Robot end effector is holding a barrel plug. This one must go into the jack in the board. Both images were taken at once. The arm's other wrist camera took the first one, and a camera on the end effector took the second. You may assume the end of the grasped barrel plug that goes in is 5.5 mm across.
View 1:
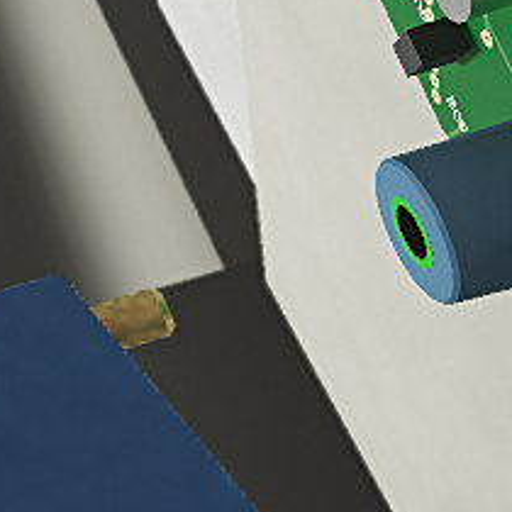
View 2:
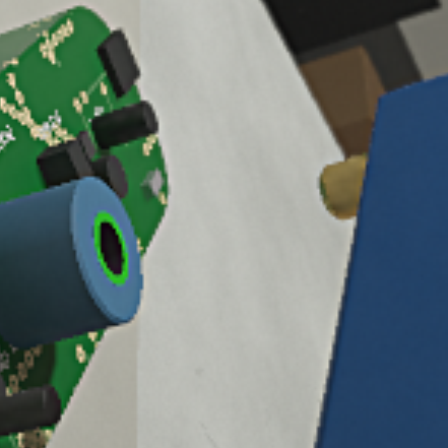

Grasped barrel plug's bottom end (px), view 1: x=167, y=308
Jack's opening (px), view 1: x=411, y=232
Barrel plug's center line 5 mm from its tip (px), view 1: x=120, y=323
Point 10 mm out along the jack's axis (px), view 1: x=302, y=263
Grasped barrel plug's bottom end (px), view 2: x=326, y=195
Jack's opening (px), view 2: x=111, y=248
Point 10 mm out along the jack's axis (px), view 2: x=198, y=223
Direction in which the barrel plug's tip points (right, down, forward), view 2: [-0.87, 0.33, 0.36]
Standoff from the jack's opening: 23.6 mm
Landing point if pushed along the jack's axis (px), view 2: x=110, y=255
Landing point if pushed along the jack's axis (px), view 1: x=416, y=238
